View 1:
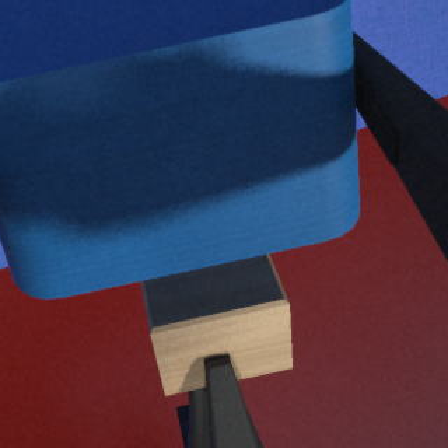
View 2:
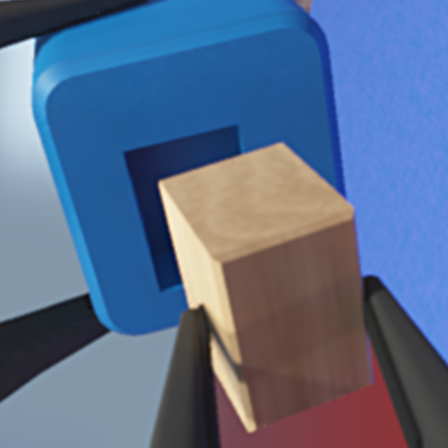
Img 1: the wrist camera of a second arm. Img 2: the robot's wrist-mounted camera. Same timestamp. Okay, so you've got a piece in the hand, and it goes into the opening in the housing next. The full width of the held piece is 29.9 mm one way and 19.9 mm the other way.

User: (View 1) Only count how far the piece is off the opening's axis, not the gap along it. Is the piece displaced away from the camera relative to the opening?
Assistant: Yes

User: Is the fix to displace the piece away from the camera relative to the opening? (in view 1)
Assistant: No

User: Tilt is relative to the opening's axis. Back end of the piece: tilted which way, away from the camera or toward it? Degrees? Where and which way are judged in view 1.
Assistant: Away from the camera, 9°

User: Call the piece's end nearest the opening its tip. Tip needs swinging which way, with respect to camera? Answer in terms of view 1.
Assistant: Away from the camera.

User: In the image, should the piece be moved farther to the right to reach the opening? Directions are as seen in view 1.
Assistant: No

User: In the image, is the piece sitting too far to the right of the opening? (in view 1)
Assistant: Yes
